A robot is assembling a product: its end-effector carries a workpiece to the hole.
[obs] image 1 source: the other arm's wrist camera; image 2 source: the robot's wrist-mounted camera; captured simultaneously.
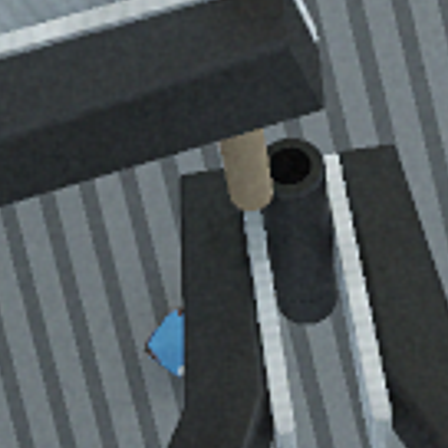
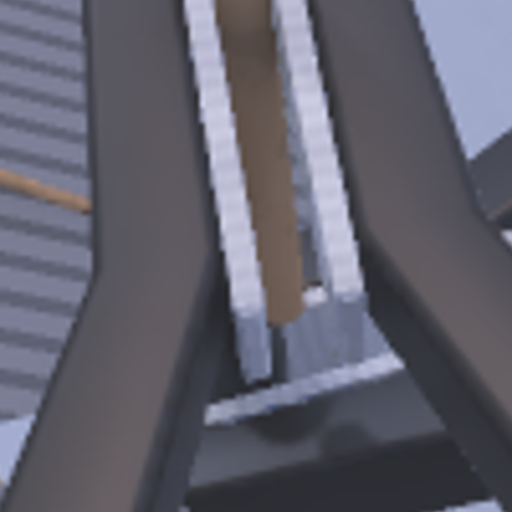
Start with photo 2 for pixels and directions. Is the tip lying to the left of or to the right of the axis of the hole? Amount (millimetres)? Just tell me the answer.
Right, 3 mm
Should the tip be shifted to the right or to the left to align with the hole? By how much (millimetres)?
Left, 3 mm
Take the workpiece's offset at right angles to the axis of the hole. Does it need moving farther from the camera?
Yes.
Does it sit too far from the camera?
No.
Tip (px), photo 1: (251, 192)
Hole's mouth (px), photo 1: (289, 166)
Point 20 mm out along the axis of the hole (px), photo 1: (273, 44)
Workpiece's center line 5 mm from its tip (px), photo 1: (246, 165)
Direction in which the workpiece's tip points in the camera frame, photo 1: [0.13, 0.52, 0.85]
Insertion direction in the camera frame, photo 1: [0.13, 0.52, 0.85]
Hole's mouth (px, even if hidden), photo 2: (233, 282)
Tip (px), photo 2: (279, 304)
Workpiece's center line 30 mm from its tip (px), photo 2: (243, 15)
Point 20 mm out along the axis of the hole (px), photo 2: (207, 99)
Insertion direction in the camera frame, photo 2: [0.14, 0.79, 0.60]
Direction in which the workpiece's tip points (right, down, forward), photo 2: [0.14, 0.79, 0.60]
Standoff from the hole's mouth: 1 mm
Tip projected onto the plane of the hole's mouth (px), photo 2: (280, 312)
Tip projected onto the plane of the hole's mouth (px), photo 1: (252, 197)
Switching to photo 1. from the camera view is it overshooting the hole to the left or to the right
to the left
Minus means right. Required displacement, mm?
-4 mm
